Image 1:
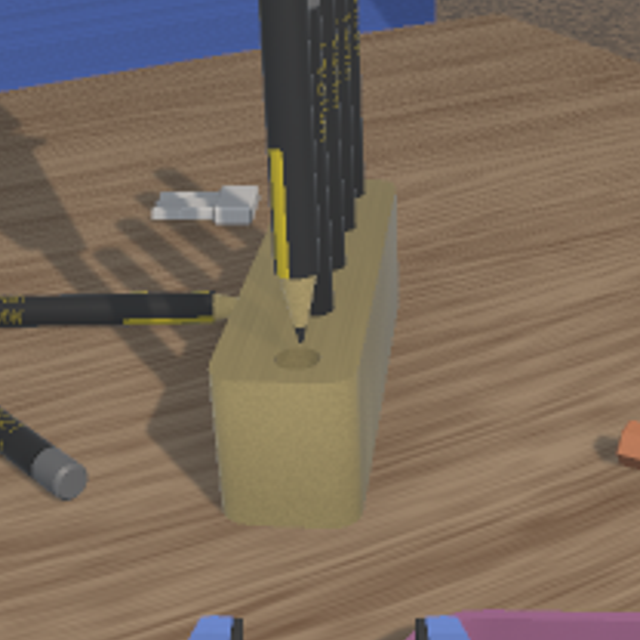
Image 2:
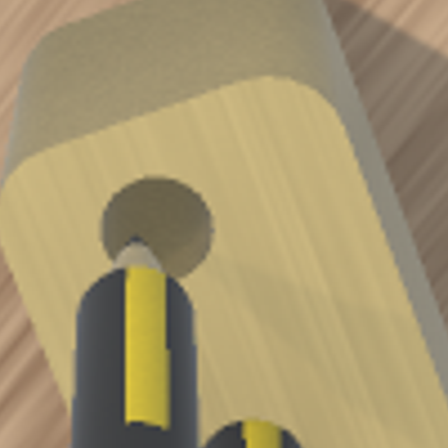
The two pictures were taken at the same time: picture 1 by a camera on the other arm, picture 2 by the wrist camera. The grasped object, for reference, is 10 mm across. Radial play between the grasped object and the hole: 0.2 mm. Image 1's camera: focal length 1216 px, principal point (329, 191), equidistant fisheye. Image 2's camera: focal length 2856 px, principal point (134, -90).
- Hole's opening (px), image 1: (297, 358)
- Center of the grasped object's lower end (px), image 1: (301, 342)
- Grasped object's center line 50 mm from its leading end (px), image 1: (289, 118)
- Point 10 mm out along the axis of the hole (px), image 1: (294, 318)
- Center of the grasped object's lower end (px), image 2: (135, 240)
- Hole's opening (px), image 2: (157, 230)
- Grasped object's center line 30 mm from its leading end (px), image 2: (135, 392)
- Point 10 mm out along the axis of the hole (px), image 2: (155, 271)
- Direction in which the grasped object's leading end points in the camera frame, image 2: [0.00, -0.29, 0.96]
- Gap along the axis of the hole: 5 mm
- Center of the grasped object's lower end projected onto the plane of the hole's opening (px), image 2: (137, 220)
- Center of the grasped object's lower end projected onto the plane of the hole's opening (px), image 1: (302, 362)

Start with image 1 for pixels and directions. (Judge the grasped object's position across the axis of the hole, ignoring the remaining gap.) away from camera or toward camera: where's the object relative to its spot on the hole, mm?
toward camera, 2 mm

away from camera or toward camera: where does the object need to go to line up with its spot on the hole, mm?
away from camera, 2 mm

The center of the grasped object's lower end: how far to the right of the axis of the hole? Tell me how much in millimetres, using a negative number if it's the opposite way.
1

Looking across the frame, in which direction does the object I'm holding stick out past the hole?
To the right.

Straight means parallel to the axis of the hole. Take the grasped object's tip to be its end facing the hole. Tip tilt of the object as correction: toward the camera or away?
As correction, the tip should be tilted 2° away from the camera.

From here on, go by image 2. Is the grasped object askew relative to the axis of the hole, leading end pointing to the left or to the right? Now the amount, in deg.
Left, 1°
